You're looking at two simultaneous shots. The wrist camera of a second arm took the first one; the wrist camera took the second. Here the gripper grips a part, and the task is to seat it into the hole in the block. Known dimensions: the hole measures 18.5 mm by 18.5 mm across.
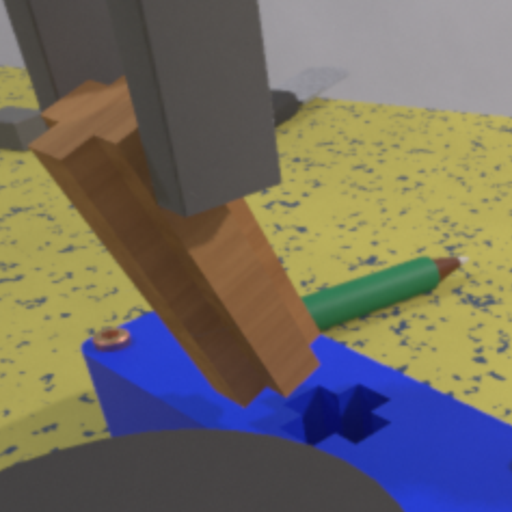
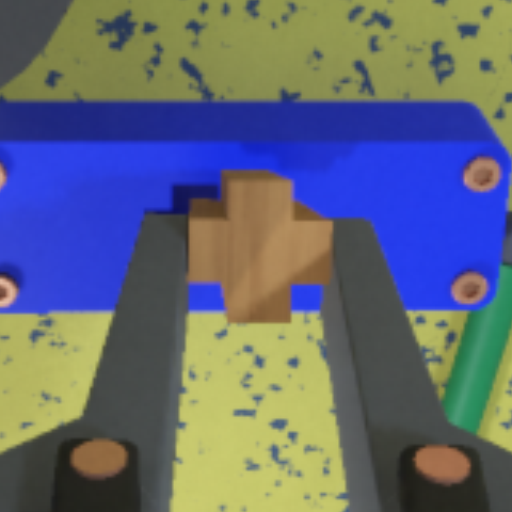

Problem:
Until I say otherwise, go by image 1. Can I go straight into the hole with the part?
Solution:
No. Tilt the part's rear end 17° to the right and 11° away from the viewer, pivoting on its tip. Move the part 10 mm to the right and 3 mm toward the viewer. Then guide it straight in.
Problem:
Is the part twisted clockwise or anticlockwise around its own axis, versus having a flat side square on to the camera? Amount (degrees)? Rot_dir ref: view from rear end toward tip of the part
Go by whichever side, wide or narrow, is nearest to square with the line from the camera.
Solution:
20° anticlockwise
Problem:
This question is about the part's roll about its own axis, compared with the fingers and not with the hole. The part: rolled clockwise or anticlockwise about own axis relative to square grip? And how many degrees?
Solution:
0°
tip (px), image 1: (268, 362)
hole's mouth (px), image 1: (336, 413)
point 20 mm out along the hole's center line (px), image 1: (322, 308)
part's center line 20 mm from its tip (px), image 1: (207, 270)
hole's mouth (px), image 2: (196, 230)
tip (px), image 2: (244, 223)
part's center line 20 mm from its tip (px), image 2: (250, 233)
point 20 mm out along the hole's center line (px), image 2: (192, 283)
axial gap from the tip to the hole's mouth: 10 mm
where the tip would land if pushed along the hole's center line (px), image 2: (243, 200)
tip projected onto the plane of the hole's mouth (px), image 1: (277, 410)
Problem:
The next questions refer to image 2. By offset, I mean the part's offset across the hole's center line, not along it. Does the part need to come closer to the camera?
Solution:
No.
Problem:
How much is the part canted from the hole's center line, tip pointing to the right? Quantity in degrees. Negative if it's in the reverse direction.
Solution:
-1
